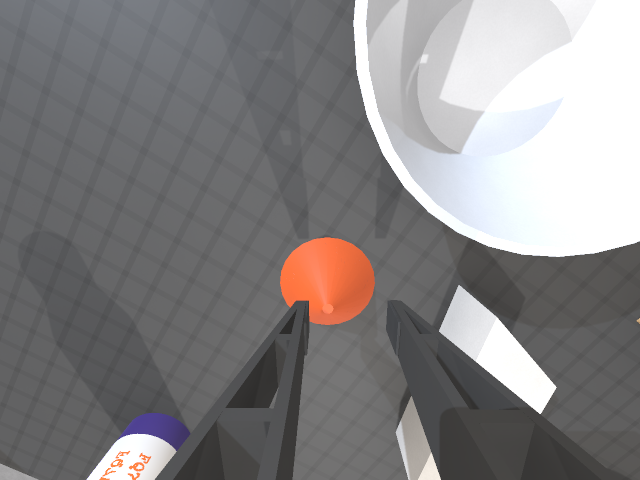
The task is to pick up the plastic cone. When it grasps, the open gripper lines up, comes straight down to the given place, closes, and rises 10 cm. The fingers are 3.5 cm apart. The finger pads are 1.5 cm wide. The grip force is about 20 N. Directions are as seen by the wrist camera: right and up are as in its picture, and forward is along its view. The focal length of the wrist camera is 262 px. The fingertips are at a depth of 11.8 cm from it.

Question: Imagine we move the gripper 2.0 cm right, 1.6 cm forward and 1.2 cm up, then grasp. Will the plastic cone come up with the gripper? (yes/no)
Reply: no

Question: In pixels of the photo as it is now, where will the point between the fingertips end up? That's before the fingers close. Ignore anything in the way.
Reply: (382, 282)
